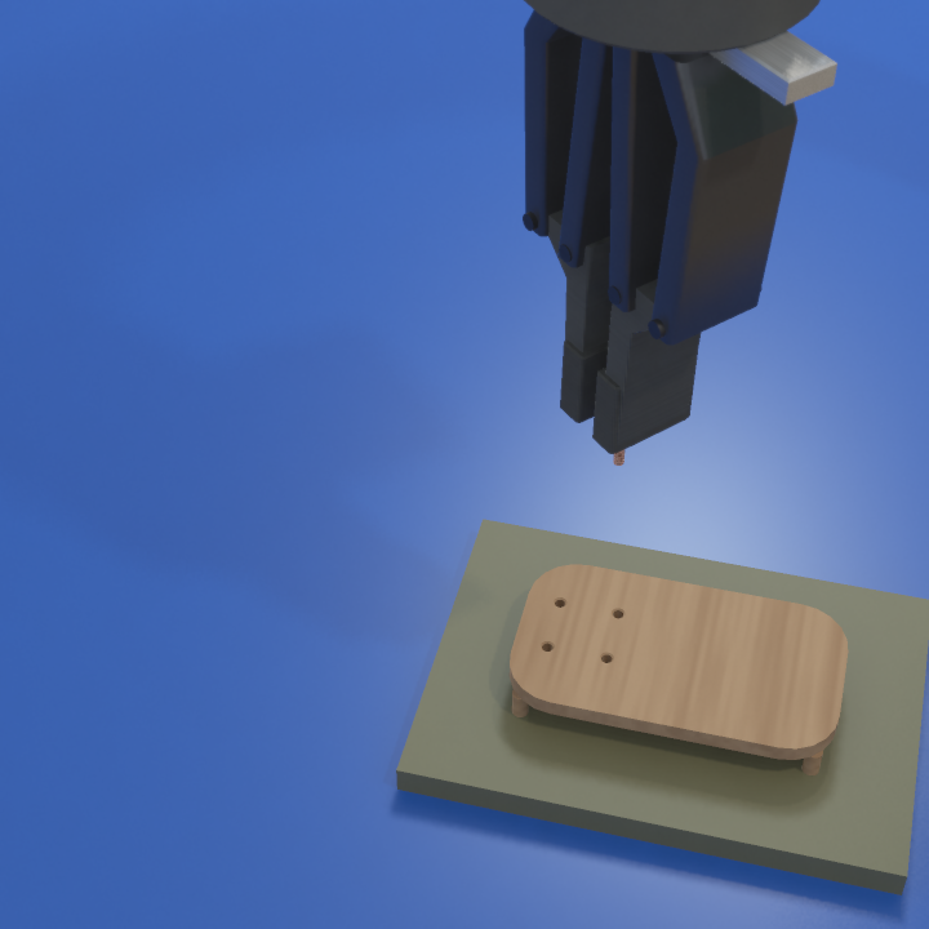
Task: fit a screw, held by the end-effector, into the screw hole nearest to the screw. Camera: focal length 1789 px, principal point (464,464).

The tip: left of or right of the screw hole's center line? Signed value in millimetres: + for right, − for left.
-1.0

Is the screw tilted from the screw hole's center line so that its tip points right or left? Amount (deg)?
Right, 1°

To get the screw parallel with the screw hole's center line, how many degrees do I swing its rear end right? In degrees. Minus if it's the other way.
1

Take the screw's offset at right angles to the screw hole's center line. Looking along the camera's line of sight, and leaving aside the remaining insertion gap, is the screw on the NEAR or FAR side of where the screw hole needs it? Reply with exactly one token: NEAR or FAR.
NEAR

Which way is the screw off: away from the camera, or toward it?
toward
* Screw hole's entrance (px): (606,657)
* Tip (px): (618,462)
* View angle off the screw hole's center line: 40°
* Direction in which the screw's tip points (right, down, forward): [0.02, 0.72, 0.70]
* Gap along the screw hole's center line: 82.7 mm
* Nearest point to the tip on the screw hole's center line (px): (622,458)
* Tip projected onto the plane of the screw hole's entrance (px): (603,661)
